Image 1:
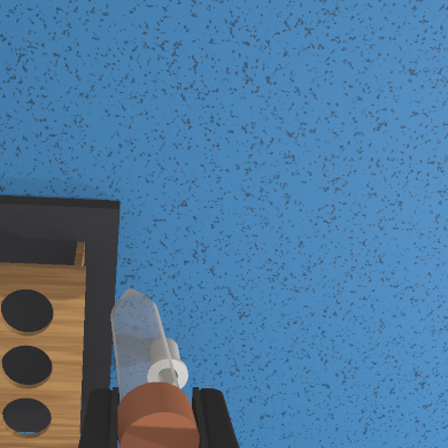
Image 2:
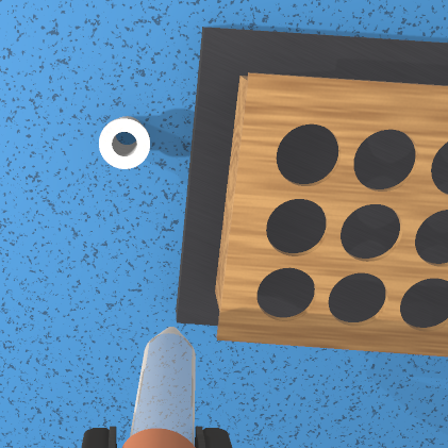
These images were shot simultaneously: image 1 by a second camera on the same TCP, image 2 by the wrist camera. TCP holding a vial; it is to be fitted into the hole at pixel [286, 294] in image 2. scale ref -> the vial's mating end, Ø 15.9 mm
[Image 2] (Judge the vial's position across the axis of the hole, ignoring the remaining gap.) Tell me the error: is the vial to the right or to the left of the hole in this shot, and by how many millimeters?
To the left, 40.0 millimeters

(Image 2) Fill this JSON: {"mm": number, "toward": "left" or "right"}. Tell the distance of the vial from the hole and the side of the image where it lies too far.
{"mm": 40.0, "toward": "left"}

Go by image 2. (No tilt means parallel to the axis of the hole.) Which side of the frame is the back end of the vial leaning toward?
Left

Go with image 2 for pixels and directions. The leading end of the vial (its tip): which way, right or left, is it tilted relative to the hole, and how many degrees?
Right, 4.3°

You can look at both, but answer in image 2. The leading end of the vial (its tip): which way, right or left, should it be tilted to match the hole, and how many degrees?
Left, 4.3°
